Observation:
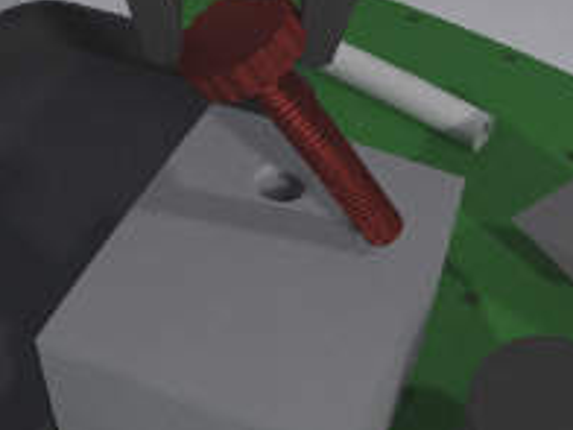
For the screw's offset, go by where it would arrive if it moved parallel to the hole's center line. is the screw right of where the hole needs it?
yes
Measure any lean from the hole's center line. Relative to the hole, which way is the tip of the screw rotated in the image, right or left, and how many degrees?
Right, 31 degrees
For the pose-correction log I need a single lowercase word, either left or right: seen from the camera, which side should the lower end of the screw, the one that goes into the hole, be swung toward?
left
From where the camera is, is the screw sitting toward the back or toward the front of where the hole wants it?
front
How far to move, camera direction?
15 mm away from the camera.
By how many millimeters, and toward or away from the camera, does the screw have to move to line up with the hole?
15 mm away from the camera.
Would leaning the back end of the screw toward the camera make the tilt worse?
Yes
